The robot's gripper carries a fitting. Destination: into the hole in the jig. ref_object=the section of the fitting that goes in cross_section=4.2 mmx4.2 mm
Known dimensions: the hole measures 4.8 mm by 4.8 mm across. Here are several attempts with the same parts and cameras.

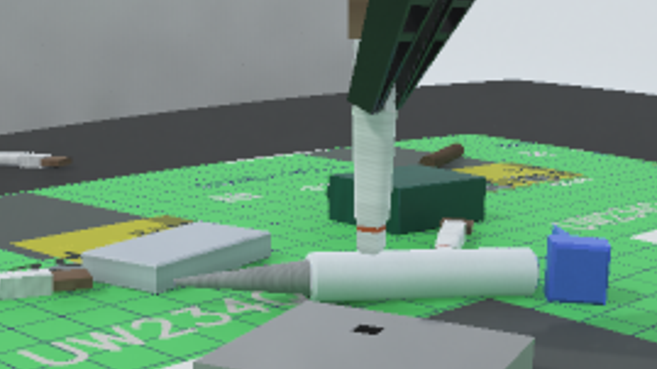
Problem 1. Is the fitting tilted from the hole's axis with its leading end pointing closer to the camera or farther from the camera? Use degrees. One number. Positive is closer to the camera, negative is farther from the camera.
0
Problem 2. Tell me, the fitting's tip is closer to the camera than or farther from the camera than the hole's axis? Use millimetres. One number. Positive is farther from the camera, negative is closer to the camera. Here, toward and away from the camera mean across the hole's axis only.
0
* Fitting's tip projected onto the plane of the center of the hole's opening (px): [367, 329]

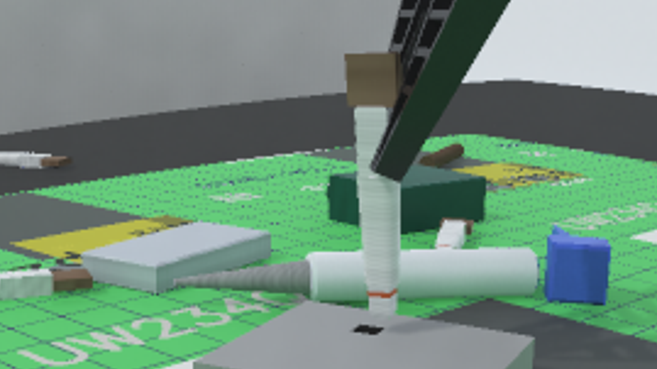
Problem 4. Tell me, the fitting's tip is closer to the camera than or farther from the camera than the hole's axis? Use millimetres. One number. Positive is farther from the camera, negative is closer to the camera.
-1
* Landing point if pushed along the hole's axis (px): [382, 332]

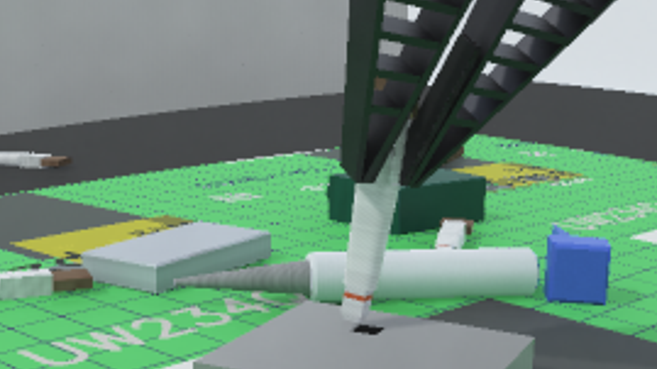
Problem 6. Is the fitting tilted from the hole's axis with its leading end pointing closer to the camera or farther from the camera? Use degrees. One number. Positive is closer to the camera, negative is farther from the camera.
3
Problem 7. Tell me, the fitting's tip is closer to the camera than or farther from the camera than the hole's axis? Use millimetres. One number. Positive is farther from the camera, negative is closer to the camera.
1
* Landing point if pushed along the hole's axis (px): [353, 328]

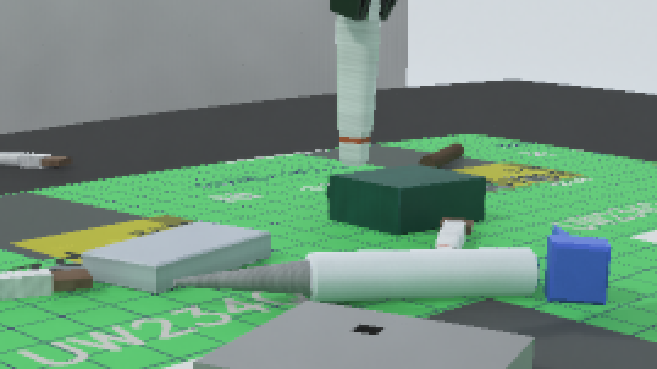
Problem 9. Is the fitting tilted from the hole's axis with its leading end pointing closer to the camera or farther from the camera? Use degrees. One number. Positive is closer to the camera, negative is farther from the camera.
1
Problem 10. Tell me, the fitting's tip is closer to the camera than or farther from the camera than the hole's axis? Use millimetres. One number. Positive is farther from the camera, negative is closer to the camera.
1
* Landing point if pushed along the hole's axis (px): [349, 326]

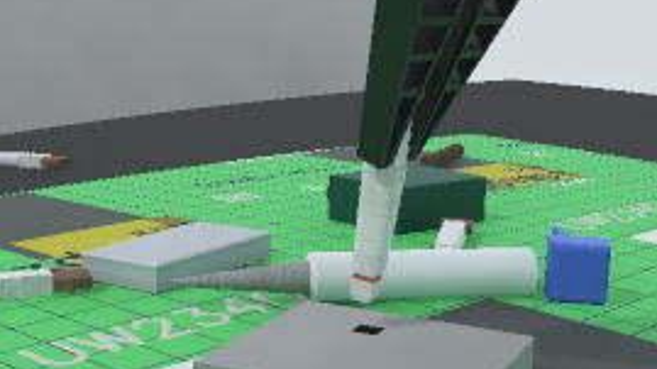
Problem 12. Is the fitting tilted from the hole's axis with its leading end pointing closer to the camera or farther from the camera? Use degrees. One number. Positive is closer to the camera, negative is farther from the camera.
-2
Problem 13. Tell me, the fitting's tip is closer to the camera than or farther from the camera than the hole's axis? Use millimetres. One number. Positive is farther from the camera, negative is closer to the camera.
2
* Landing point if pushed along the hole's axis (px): [362, 326]

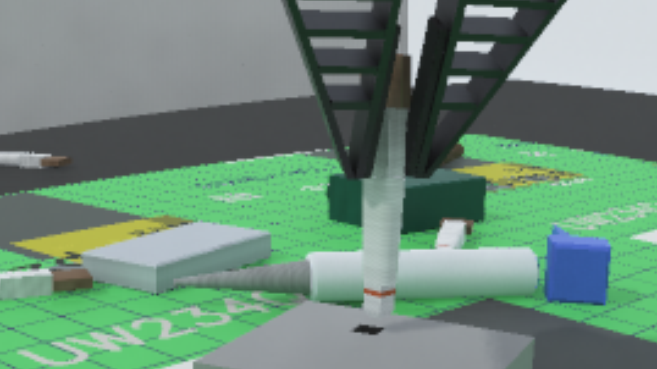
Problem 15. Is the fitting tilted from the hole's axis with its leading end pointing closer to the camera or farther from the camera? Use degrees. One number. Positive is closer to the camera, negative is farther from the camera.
0
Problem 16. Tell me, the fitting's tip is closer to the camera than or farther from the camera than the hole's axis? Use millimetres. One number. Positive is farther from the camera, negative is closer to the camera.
0
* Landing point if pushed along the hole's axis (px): [377, 330]

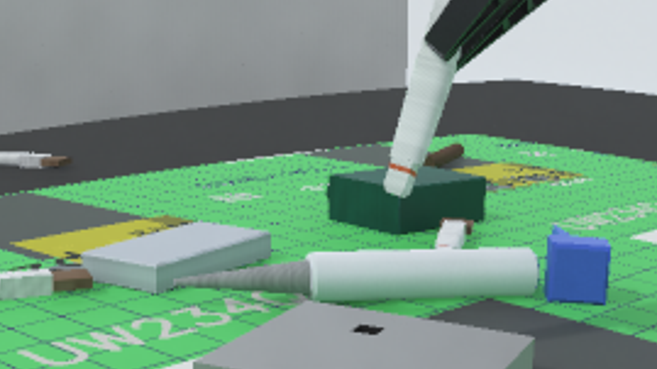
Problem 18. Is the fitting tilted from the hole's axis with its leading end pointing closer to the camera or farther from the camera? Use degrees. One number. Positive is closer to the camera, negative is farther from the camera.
14
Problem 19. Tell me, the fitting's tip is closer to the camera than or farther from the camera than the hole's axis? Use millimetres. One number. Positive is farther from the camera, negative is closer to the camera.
5
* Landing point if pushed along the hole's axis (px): [390, 323]

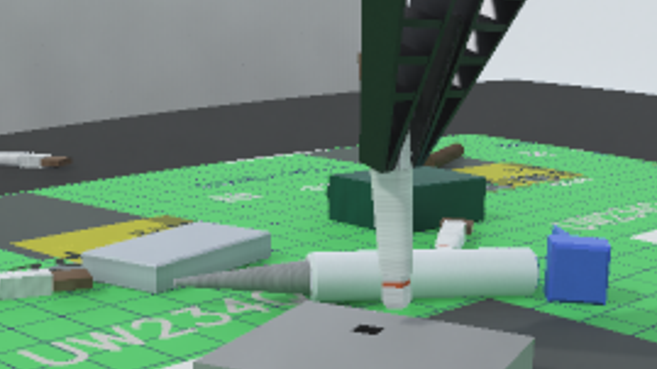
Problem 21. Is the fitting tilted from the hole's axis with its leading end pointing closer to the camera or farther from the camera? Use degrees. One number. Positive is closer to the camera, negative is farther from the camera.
4
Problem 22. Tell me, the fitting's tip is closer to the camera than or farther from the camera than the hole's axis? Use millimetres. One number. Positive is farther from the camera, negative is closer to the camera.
5
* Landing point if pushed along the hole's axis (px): [396, 324]
